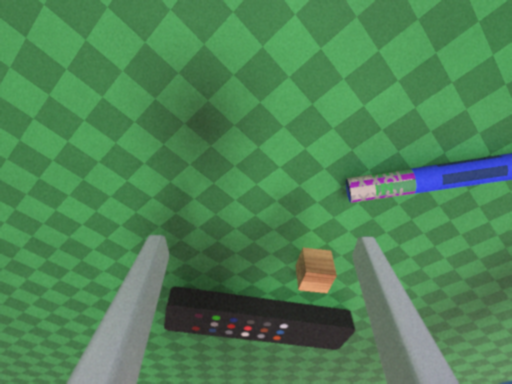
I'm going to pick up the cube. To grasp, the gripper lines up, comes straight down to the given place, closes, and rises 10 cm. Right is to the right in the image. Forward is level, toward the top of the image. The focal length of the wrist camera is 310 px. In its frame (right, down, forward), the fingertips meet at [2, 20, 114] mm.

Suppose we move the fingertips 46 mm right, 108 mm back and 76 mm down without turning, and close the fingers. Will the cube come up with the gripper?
Yes
